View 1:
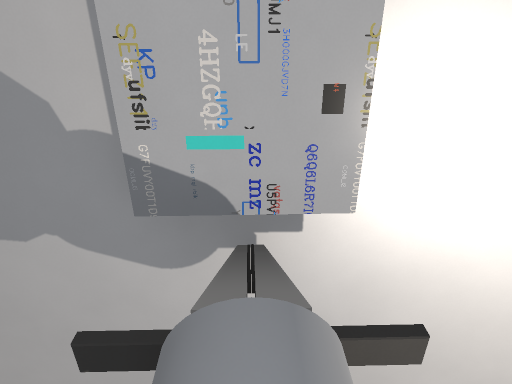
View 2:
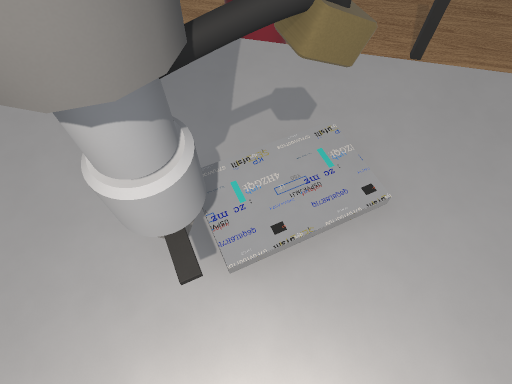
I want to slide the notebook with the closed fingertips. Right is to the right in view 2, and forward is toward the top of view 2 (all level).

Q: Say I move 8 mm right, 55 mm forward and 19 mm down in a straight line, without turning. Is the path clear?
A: No.
